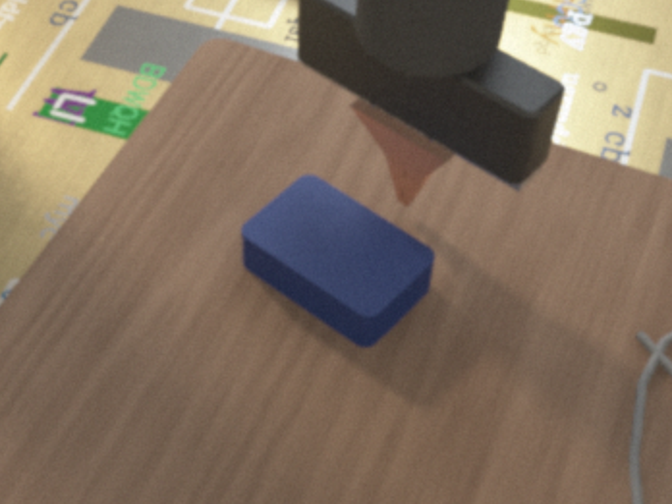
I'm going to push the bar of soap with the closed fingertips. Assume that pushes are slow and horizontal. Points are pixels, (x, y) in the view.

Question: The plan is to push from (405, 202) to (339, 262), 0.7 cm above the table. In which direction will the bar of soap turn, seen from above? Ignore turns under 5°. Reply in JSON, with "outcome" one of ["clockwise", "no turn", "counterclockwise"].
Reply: {"outcome": "no turn"}
